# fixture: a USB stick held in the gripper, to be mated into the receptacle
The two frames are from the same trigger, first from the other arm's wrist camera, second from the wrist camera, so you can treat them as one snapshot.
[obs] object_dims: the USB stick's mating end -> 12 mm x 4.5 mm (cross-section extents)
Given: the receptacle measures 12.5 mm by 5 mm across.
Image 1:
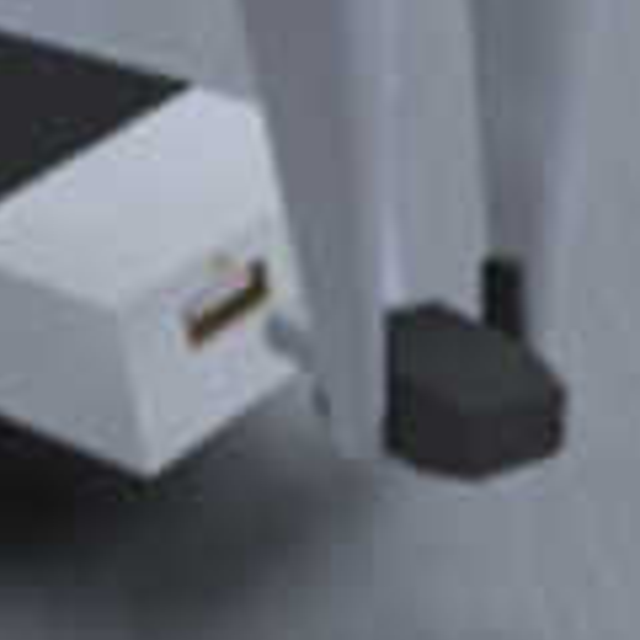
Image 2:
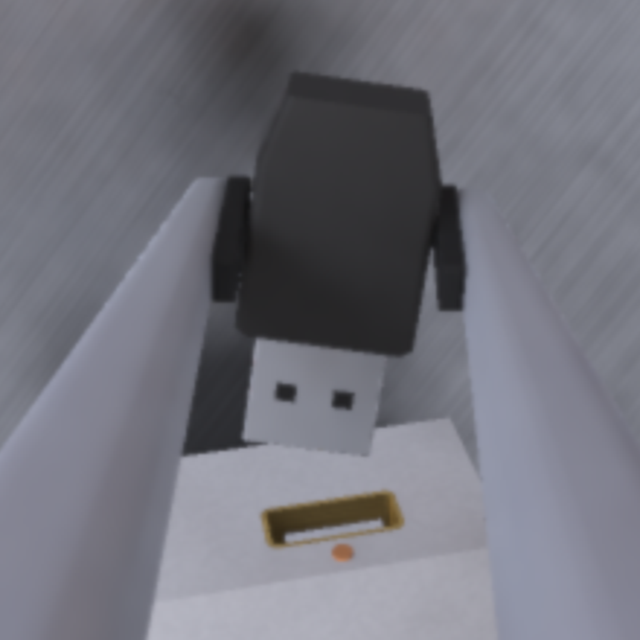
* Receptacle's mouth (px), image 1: (227, 303)
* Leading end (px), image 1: (306, 315)
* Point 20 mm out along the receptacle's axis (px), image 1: (363, 350)
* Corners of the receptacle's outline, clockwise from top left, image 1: (185, 310), (262, 258), (268, 296), (192, 348)
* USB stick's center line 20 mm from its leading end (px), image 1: (424, 381)
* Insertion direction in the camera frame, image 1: [-0.73, -0.21, 0.65]
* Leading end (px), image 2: (307, 437)
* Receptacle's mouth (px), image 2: (332, 518)
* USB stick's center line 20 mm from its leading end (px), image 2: (336, 244)
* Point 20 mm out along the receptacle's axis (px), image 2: (324, 339)
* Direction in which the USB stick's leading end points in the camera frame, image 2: [-0.14, 0.95, 0.29]
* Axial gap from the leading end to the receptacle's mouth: 9.9 mm
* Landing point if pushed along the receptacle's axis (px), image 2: (311, 524)
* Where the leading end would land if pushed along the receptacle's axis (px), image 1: (240, 292)

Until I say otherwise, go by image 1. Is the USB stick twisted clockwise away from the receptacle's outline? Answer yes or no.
Yes

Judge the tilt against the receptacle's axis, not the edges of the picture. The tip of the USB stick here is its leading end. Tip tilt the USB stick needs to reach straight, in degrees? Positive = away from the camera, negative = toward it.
-7°

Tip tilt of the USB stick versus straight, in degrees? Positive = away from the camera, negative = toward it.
+7°

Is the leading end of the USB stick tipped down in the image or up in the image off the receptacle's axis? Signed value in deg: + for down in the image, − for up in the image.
-7

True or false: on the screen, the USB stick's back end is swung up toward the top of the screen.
False

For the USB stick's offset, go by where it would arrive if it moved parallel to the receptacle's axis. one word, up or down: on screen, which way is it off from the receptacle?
up

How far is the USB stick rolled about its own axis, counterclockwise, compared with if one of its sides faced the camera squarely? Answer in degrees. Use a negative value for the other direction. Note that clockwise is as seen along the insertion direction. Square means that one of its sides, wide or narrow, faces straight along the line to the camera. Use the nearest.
35

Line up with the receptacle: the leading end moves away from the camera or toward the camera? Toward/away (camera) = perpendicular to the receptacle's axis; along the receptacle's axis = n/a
Toward
